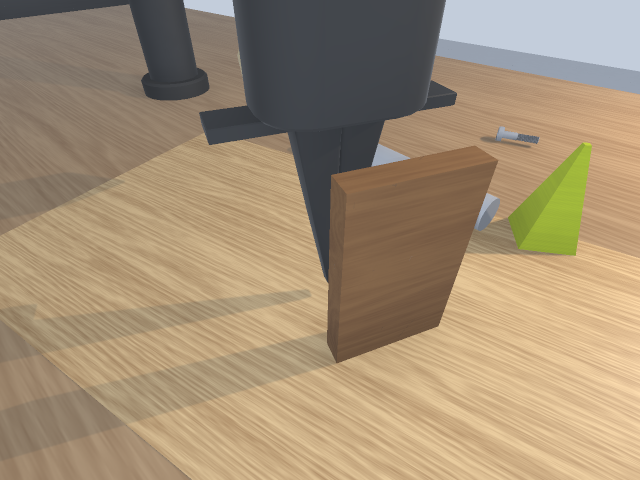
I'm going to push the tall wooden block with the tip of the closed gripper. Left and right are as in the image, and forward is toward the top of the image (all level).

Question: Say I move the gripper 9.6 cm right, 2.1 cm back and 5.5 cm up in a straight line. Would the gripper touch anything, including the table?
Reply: Yes.
